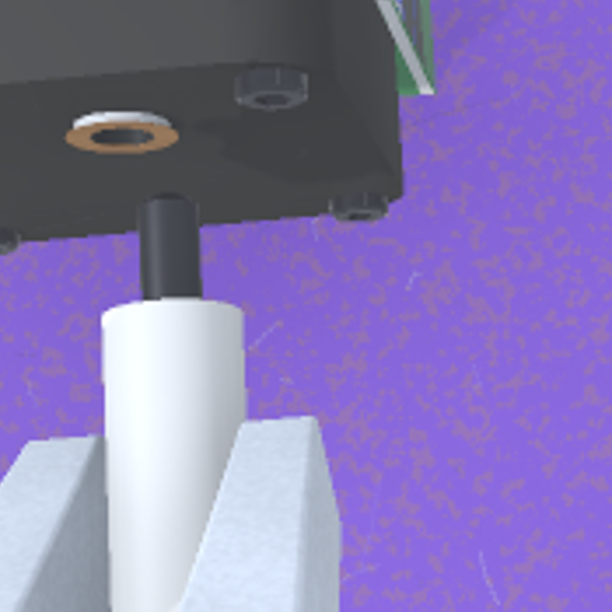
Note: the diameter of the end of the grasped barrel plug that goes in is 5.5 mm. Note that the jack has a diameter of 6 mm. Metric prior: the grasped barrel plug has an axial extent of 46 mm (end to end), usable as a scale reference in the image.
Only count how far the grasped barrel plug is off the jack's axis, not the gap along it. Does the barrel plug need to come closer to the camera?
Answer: No.
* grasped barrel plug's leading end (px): (168, 198)
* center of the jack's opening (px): (122, 136)
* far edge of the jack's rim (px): (123, 145)
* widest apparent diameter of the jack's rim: 65 px
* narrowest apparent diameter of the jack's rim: 18 px
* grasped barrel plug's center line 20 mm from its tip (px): (176, 412)
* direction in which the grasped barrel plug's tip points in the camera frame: [-0.08, -0.98, 0.18]
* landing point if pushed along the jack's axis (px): (165, 128)
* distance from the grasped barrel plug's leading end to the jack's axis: 4.7 mm
